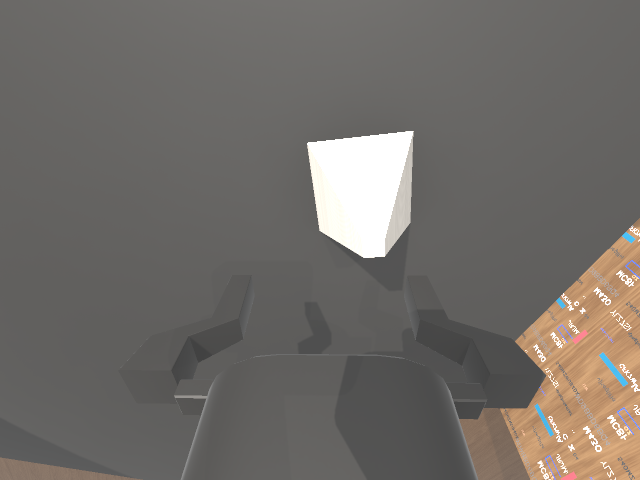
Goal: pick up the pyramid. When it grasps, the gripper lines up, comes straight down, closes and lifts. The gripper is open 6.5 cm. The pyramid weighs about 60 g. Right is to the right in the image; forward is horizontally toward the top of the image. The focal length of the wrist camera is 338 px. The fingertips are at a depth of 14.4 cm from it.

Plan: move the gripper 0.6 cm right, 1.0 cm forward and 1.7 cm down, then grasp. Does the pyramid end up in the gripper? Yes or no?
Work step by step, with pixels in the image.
Open fingertips: [271, 244] and [415, 244]
Their height above the table: 4.4 cm
Way in: clear.
The fingers overlap it by 1.5 cm from their tips.
Width at the pads: 1.9 cm
Once gripped, the pads press on it about 20° from head-on.
Weight: about 60 g
Center of mass: [365, 200], 0.6 cm horizontally from the middle of where it's gripped
The pads can hold that.
Answer: Yes

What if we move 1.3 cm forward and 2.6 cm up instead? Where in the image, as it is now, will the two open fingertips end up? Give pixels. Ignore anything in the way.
[235, 307] and [424, 308]

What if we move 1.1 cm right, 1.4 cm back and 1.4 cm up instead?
[277, 333] and [433, 334]
